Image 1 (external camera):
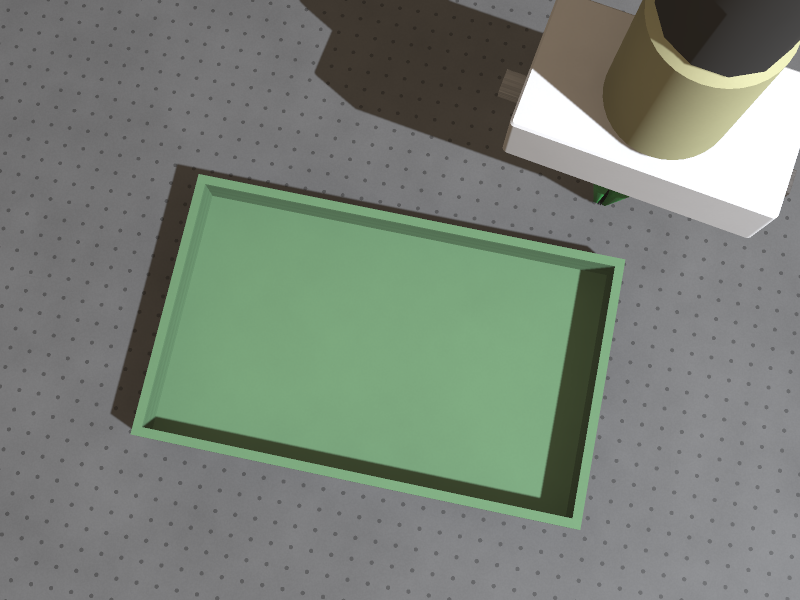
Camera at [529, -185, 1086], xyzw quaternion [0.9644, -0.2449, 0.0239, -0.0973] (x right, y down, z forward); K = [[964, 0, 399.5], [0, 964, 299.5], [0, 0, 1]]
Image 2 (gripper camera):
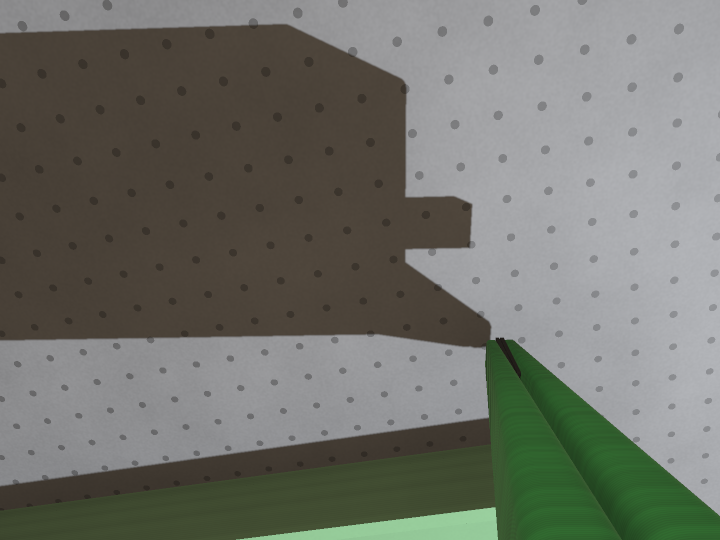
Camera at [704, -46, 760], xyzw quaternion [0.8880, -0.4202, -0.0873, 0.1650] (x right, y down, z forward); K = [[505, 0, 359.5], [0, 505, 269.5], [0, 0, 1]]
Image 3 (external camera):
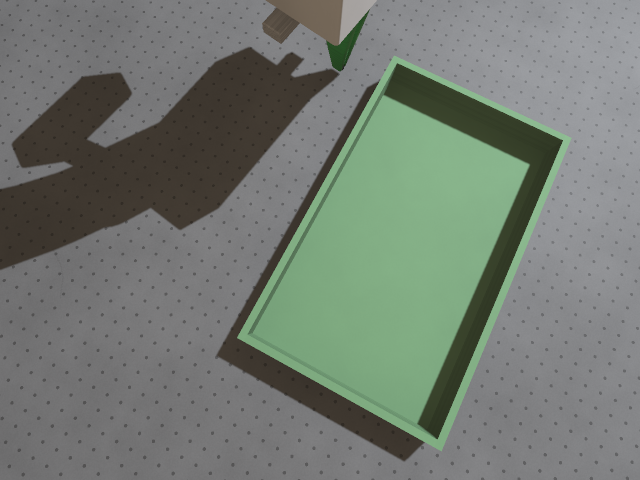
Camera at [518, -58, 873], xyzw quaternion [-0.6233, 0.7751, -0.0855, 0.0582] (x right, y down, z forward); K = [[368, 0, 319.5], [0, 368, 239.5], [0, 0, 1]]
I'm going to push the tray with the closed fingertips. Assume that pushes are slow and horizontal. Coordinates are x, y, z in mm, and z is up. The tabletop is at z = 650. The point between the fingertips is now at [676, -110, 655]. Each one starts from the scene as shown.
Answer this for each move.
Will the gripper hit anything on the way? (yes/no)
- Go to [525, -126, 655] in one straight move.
yes
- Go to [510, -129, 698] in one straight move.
yes
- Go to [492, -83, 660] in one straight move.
yes
